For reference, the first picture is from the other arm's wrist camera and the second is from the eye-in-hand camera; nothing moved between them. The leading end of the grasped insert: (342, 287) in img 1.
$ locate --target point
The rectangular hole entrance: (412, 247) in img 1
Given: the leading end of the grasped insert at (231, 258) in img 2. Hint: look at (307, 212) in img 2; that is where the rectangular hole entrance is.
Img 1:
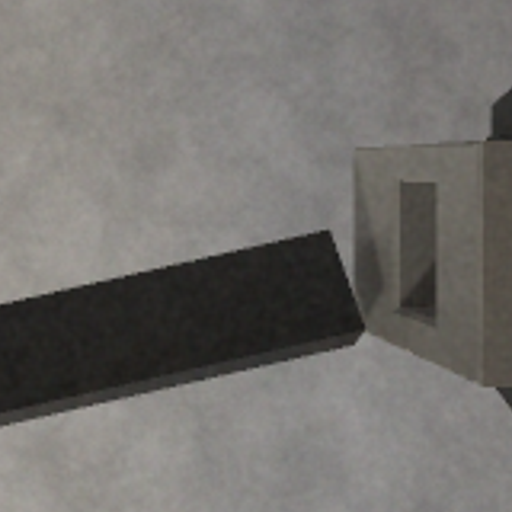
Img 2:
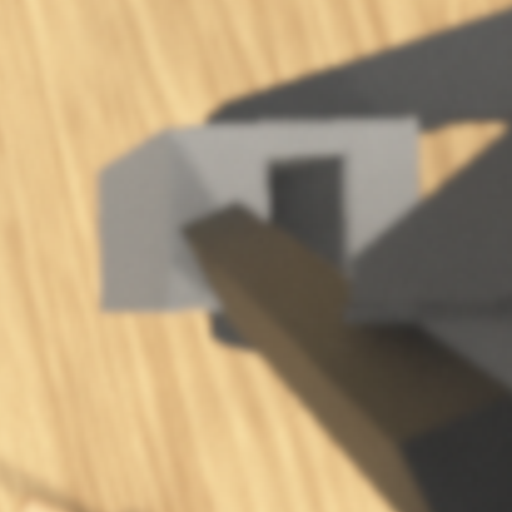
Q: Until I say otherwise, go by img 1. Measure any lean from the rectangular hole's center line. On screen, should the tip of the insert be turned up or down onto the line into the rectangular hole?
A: down

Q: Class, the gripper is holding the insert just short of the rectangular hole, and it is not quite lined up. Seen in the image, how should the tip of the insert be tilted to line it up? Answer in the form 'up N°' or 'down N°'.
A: down 12°

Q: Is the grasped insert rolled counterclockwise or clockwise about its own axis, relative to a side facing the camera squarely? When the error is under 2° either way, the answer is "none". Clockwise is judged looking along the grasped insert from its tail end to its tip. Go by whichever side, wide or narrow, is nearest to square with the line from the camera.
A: counterclockwise

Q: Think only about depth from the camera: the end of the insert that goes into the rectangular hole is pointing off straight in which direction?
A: Toward the camera

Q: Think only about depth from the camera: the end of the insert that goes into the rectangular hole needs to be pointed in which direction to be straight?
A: Away from the camera

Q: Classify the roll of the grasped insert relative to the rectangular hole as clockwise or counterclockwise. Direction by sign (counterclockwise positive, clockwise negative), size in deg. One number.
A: 27

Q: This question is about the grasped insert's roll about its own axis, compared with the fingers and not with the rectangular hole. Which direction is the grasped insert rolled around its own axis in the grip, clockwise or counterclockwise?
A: counterclockwise

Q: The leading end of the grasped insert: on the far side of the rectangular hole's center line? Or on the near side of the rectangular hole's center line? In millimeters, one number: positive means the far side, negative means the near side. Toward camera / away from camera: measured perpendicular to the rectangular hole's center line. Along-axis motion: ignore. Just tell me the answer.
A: 11

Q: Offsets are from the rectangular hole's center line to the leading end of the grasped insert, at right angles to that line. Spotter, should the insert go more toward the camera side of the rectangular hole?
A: Yes
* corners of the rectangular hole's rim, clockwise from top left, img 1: (394, 181), (433, 182), (433, 321), (394, 306)
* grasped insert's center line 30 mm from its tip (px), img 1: (102, 342)
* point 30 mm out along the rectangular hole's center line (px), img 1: (143, 250)
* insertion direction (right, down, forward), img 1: [1.00, 0.00, 0.09]
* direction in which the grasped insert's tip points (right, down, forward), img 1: [0.98, -0.22, 0.01]
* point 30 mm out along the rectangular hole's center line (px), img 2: (404, 188)
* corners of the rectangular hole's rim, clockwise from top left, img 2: (268, 155), (344, 153), (347, 269), (270, 271)
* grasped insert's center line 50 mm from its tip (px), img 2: (341, 360)
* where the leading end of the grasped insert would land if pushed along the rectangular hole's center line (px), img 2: (222, 260)
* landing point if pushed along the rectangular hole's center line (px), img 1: (373, 287)

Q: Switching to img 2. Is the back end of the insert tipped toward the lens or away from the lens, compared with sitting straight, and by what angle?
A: Toward the lens, 7°
